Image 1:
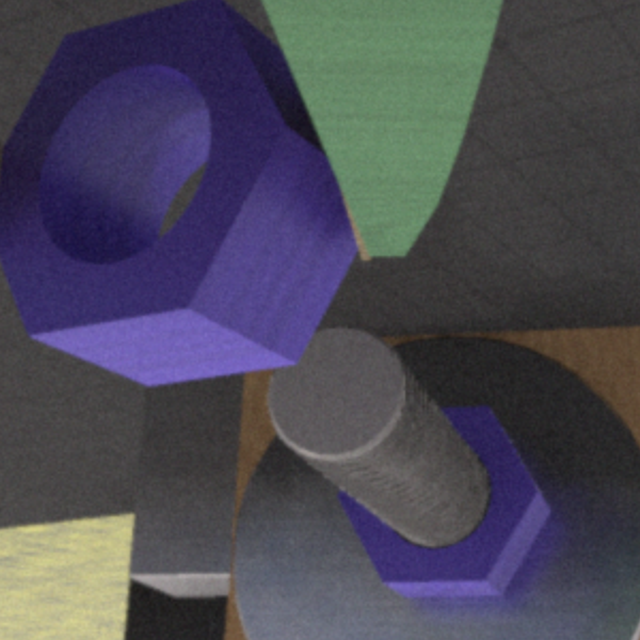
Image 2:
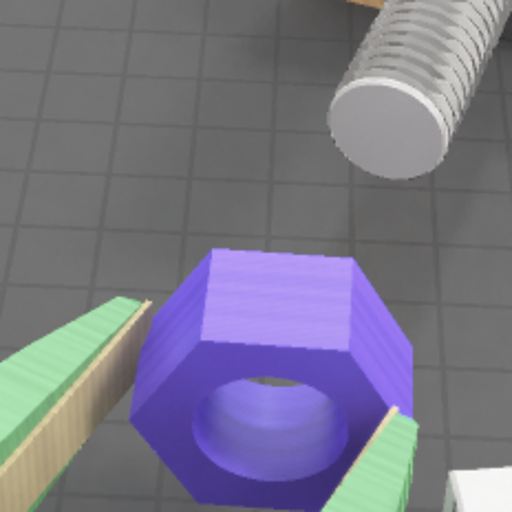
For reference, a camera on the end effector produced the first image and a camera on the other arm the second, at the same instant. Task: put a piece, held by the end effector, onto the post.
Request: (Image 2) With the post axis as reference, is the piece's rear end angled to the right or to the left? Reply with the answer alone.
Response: Right

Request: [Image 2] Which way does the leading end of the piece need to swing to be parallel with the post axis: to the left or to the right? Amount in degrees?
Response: 15.5 degrees right

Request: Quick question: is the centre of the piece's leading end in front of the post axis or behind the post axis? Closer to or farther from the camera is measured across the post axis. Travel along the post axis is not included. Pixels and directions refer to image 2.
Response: Behind

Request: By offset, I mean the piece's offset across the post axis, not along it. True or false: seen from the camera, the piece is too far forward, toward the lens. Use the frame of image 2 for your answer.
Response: False

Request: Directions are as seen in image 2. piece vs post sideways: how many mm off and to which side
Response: 0.7 mm, left

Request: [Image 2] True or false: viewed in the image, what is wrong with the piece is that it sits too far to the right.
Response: False
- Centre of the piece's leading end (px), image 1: (234, 231)
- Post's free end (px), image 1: (334, 390)
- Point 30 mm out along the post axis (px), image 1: (257, 311)
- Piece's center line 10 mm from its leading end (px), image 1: (171, 193)
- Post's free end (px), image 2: (385, 132)
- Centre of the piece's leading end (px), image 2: (278, 336)
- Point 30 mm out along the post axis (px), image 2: (323, 258)
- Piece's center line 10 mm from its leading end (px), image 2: (273, 390)
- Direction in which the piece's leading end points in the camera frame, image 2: [0.06, -0.63, 0.77]
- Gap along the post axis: 43.1 mm
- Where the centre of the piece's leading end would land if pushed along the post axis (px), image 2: (372, 149)
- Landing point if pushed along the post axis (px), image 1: (349, 362)

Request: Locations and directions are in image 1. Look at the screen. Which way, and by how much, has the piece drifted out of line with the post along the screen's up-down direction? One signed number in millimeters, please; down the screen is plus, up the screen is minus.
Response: -4.0 mm

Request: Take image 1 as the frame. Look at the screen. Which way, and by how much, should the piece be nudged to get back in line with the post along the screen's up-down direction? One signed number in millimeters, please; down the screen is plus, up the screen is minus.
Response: +4.0 mm
